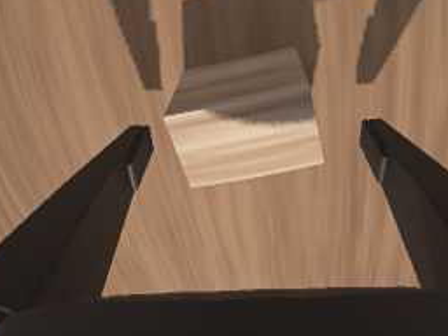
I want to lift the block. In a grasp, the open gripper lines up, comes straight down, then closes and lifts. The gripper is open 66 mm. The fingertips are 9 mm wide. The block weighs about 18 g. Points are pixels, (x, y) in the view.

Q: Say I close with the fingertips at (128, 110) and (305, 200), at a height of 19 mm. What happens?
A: It slips out as the fingers close.
